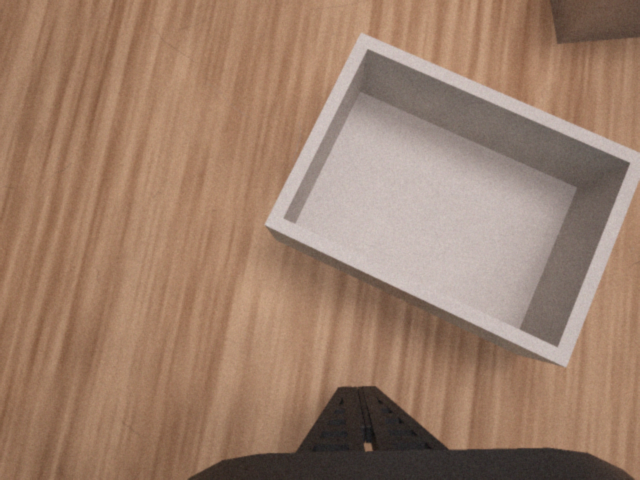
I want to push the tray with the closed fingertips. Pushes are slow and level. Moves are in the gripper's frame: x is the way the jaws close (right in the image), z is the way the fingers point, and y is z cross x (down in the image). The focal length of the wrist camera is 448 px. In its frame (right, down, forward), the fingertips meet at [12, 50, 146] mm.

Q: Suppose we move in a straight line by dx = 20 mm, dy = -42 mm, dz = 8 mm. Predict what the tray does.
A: It slides along with almost no turn.

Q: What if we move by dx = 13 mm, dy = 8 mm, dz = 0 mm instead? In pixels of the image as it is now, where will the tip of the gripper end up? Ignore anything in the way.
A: [398, 415]

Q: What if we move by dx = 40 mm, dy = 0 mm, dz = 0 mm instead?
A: [480, 390]

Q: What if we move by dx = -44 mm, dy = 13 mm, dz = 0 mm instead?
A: [224, 436]

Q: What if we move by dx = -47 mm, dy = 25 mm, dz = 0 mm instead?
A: [216, 470]
